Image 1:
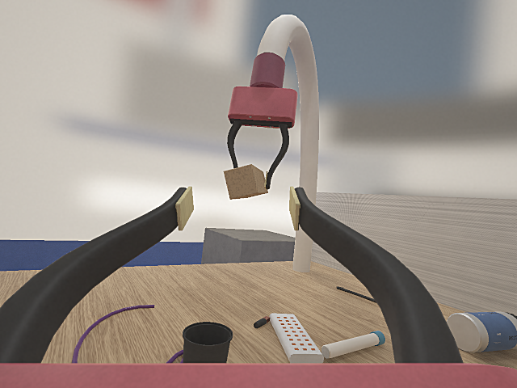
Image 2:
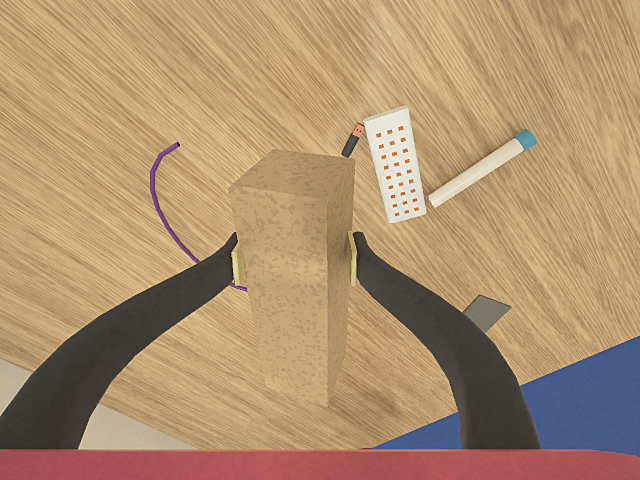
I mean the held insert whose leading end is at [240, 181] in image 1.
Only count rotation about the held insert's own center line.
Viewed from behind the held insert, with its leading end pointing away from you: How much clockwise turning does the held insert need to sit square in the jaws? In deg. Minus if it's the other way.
-19.1

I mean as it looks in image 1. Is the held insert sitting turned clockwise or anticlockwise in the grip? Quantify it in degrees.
19.1° anticlockwise

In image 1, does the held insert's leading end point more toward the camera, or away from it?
Toward
